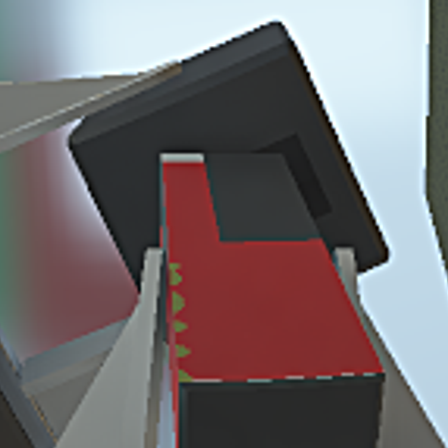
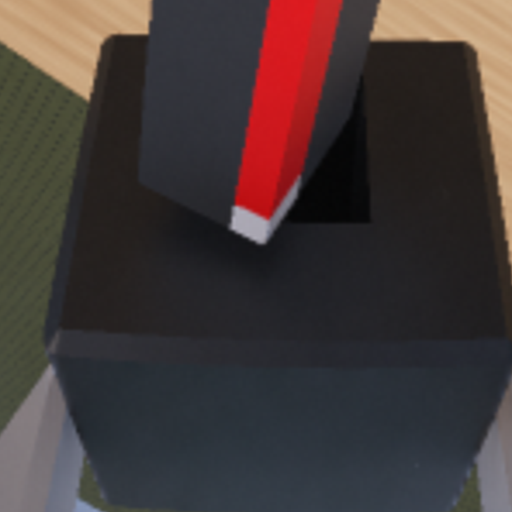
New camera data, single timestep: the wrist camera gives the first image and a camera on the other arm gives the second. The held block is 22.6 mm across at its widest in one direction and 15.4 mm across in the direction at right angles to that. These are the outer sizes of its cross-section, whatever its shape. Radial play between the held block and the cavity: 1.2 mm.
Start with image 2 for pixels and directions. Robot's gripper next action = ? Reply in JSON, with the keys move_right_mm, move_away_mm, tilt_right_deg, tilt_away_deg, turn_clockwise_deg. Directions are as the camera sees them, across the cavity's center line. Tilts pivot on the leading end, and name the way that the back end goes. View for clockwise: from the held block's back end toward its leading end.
{"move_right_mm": 5.2, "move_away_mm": 5.0, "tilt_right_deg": -7, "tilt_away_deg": -2, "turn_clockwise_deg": -25}

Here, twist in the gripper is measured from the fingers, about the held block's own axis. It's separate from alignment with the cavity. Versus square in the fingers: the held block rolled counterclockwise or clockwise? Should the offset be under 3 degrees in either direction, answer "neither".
neither

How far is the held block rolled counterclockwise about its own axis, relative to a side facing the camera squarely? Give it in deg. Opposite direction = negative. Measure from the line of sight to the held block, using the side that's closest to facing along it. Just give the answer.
-20
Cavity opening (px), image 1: [256, 198]
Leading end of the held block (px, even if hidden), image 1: [220, 190]
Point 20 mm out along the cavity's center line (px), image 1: [259, 229]
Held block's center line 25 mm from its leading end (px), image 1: [233, 243]
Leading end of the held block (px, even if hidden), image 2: [248, 152]
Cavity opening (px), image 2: [292, 138]
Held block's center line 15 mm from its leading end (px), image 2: [265, 58]
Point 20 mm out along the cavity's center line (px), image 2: [296, 17]
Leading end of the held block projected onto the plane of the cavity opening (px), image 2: [248, 171]
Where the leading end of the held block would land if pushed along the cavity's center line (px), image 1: [221, 185]

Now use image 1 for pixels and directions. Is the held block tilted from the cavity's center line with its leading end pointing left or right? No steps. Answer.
Left

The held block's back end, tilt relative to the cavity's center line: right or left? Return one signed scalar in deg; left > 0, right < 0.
-5
